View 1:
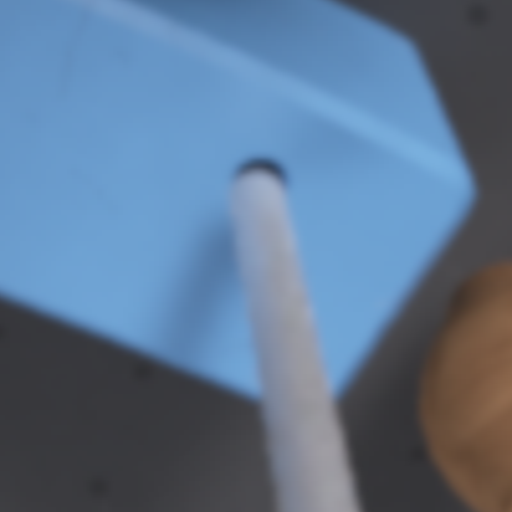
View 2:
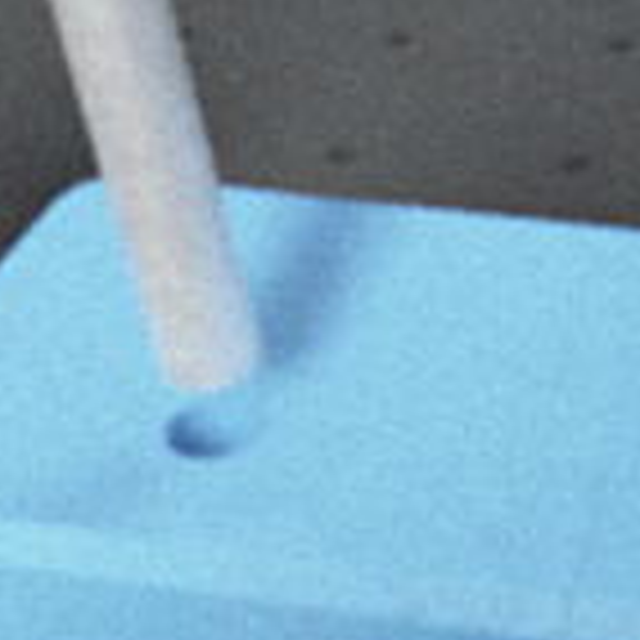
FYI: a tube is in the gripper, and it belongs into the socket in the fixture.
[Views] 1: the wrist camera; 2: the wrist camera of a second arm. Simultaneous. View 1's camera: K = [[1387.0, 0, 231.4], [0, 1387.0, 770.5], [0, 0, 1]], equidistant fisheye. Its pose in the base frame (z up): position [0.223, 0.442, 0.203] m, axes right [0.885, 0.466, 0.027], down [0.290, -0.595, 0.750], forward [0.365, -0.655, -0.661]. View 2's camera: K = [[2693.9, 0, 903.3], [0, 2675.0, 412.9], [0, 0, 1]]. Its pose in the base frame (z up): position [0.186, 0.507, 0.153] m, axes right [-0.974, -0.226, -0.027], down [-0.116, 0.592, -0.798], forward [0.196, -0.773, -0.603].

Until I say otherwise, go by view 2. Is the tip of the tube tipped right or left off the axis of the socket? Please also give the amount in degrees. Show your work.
Tip at (211, 360)
20 mm back along its center line: (132, 81)
If it were straight, that would be at (148, 80)
The difference has a component of 15.5 px left
At about 17.93 px/mm, that's 15.5 / 17.93 = 0.9 mm
Its rear end leans asin(0.9 / 20) = 3° that way, so its tip points right
Answer: 3° right
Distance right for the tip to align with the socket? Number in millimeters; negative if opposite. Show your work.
Tip at (211, 360), socket at (215, 427)
Gap along the axis ≈ 5.9 mm
Pushed straight in, it lands at (228, 435)
Its miss has a component of 11.3 px right
Scale that way ≈ 16.24 px/mm
Offset = 11.3 / 16.24 = 0.7 mm
Answer: -0.7
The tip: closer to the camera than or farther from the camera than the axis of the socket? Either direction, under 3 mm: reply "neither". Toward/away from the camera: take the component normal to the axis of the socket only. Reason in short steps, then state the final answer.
View 2: tip at (211, 360), socket at (215, 427)
View 1: tip at (256, 195), socket at (260, 182)
Let g be the gap along the axis, d the offset away from view 2's camera, and s the offset to the right in view 2
s ≈ 0.7 mm
In view 2 it looks 4.2 mm out along the axis: 0.81 g + 0.58 d = 4.2
In view 1 it looks 1.4 mm out along the axis: 0.41 g + 0.91 d - 0.03 s = 1.4
Solving: g = 6.0 mm, d = -1.1 mm
Answer: neither
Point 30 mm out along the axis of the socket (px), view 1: (273, 303)
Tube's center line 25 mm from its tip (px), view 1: (277, 301)
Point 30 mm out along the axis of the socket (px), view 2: (120, 11)
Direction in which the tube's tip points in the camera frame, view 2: [0.07, 0.80, 0.60]
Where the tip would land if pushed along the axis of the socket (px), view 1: (254, 174)
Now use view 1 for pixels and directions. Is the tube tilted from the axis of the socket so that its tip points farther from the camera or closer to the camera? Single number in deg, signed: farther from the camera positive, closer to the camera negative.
-1
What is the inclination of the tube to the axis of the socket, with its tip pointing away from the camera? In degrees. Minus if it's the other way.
-1
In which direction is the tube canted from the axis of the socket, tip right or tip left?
Left
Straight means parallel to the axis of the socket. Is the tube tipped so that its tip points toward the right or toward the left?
Its tip points toward the left.
